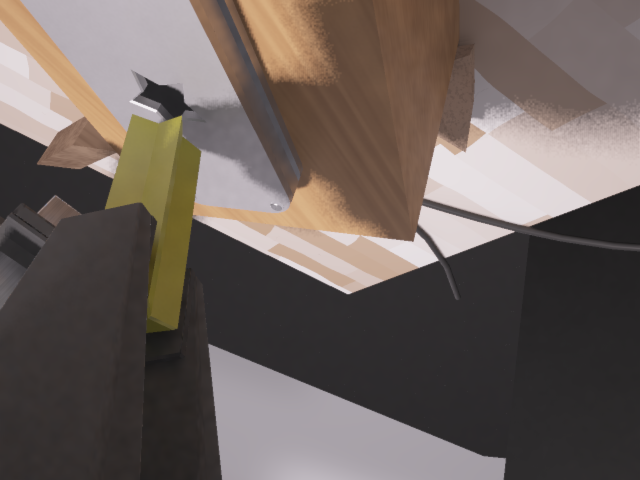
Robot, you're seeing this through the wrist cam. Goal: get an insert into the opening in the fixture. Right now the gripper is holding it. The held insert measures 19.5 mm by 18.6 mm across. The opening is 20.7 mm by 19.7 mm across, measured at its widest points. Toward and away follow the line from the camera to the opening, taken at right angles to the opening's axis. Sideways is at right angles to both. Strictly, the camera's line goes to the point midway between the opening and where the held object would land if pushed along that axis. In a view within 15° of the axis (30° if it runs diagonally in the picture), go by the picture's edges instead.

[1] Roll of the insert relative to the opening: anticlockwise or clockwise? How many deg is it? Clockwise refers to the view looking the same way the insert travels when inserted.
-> 0.0°
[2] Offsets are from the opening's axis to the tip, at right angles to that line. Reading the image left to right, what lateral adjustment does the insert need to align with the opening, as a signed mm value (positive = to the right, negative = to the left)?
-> -4 mm
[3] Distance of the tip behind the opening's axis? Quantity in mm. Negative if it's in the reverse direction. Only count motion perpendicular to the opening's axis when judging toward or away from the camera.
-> 2
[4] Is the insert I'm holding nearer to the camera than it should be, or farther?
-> It's farther than it should be.
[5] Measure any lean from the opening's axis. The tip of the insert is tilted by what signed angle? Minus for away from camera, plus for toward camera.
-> -20.5°
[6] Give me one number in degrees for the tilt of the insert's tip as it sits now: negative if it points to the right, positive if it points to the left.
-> +9.6°
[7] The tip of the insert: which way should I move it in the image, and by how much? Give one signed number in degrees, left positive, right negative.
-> -9.6°
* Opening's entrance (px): (164, 102)
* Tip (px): (162, 139)
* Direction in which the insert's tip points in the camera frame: [-0.06, -0.77, 0.63]
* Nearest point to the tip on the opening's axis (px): (150, 128)
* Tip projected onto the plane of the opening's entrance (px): (176, 114)
